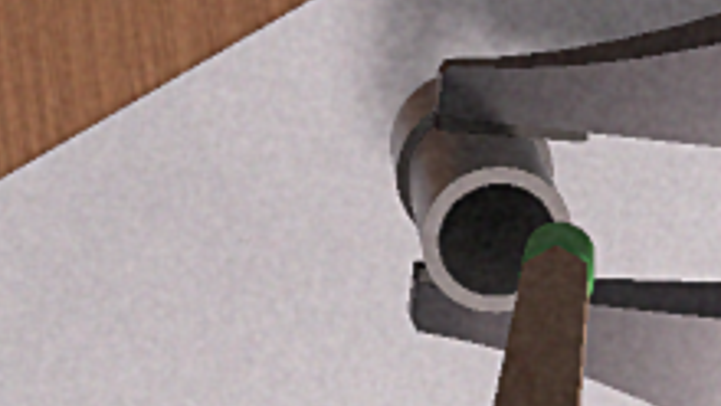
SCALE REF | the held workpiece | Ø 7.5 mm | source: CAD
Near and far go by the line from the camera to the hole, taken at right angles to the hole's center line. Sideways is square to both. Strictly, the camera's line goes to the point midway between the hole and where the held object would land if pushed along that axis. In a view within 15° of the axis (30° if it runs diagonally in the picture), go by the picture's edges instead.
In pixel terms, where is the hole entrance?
(497, 240)
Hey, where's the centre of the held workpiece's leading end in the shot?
(560, 253)
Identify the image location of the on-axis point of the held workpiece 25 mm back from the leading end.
(551, 313)
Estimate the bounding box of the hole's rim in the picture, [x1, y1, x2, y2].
[438, 183, 556, 296]
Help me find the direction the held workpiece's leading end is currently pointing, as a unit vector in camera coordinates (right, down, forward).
[0.15, -0.23, 0.96]
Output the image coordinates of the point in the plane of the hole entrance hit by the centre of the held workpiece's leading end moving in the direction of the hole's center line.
(529, 183)
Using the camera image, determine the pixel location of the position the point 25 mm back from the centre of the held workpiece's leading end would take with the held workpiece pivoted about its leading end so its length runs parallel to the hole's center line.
(595, 334)
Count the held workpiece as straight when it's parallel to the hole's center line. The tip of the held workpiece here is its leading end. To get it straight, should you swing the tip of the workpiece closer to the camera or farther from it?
closer
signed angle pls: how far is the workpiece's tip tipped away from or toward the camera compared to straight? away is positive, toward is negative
+8.0°
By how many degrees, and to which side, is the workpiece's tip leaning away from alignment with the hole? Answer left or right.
7.2 degrees, right
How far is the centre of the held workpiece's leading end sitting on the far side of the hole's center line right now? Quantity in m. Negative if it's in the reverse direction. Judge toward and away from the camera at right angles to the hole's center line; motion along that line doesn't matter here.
-0.0054
